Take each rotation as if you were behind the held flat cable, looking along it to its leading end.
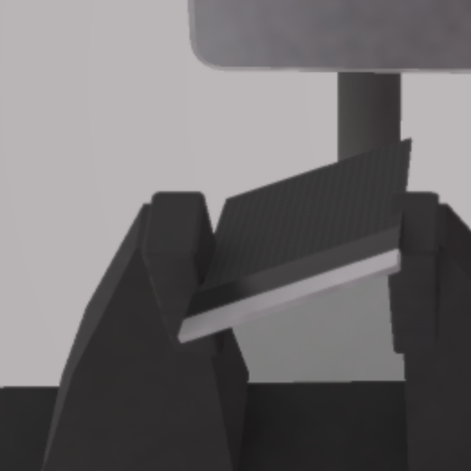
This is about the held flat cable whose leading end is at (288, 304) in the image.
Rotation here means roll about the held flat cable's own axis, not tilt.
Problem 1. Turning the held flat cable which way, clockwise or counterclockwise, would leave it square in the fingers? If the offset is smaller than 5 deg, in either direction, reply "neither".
counterclockwise

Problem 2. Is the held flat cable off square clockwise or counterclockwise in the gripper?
clockwise
